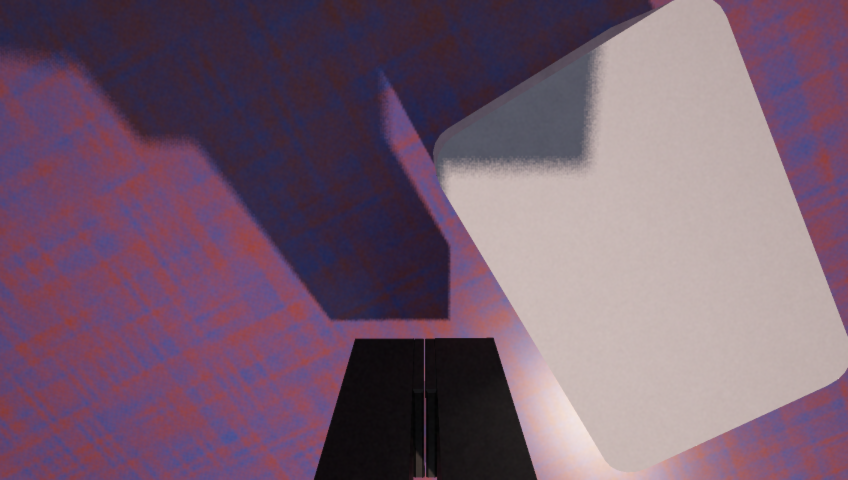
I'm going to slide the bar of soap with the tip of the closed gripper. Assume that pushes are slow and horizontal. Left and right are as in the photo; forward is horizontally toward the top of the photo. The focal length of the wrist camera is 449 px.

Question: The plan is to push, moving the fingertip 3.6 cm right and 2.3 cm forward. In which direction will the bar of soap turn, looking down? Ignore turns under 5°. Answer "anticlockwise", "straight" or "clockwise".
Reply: straight
